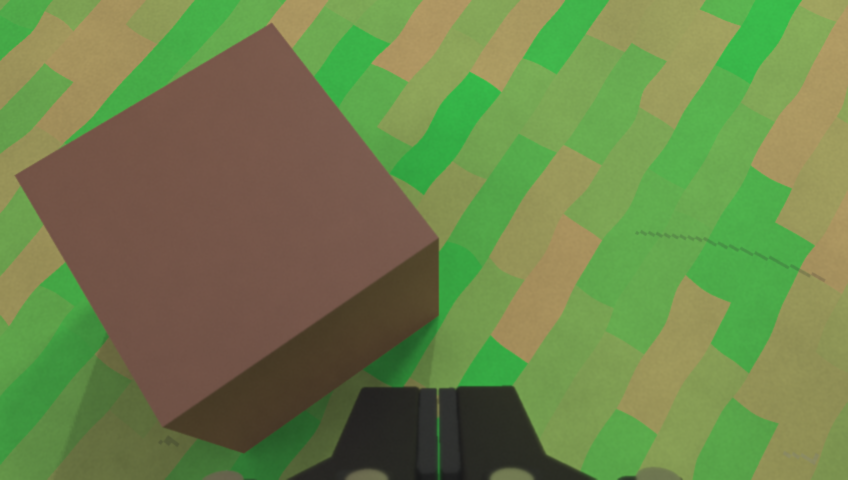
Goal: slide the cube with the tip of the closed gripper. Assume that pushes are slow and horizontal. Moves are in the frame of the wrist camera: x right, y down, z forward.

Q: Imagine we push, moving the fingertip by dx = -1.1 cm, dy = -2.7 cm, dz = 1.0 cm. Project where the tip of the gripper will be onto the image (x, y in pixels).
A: (369, 253)

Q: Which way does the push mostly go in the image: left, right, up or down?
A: up

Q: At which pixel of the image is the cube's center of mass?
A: (256, 255)

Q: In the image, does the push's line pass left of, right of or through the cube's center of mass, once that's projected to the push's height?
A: Right of it

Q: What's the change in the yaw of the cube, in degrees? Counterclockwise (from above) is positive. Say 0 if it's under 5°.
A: 19
